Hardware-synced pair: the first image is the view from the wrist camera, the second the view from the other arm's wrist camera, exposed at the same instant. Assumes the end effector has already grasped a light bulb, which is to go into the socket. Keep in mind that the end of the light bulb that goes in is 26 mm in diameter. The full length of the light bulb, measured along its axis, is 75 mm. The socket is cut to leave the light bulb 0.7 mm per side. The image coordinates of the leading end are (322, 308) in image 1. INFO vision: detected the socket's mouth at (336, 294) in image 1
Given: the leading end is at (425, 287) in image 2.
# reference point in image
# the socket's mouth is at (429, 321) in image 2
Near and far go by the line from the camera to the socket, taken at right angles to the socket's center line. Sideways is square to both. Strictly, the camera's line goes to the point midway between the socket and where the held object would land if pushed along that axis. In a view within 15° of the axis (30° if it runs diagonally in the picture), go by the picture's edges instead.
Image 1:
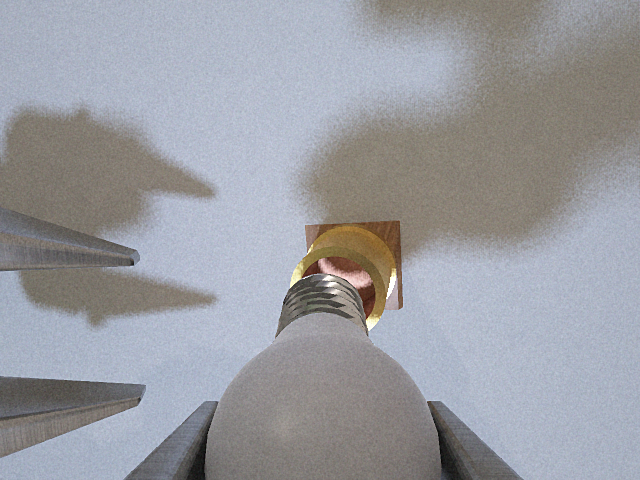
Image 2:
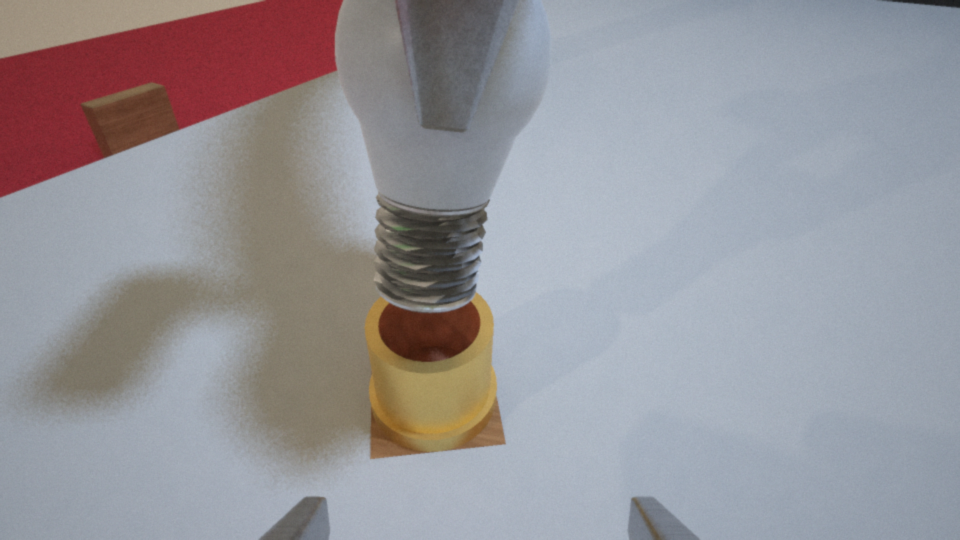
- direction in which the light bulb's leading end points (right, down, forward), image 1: [0.00, -0.33, 0.95]
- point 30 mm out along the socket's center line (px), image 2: (424, 233)
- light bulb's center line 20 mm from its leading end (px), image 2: (432, 212)
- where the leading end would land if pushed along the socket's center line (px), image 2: (428, 326)
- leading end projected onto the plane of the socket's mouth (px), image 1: (331, 292)

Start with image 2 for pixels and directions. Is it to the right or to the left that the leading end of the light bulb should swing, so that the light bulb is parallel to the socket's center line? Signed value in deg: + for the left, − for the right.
-7

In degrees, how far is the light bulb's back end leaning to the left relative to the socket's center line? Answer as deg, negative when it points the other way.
-7

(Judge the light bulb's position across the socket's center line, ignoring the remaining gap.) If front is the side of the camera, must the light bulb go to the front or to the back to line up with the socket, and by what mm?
To the back, 2 mm.

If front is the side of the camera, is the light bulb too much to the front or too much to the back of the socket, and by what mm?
Too much to the front, 2 mm.

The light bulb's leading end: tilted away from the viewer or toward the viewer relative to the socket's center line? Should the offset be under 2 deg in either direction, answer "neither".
toward

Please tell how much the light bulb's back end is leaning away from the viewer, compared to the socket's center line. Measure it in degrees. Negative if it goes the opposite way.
13
